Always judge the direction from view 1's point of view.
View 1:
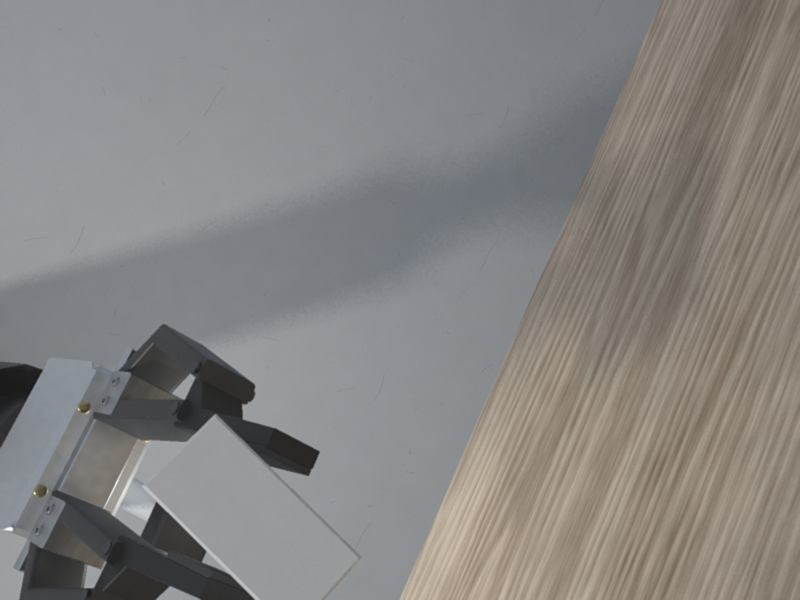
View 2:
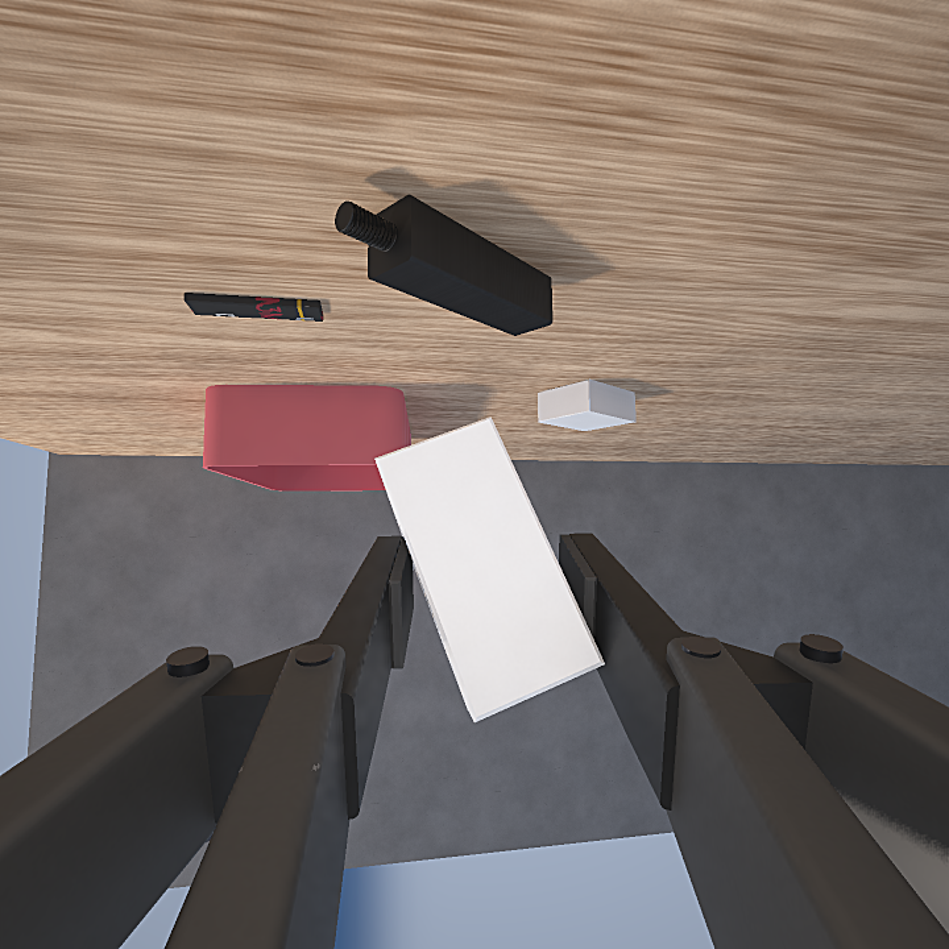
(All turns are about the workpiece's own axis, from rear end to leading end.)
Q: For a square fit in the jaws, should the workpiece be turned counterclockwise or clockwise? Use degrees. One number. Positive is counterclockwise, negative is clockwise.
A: 21
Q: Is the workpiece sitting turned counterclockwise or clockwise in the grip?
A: Clockwise
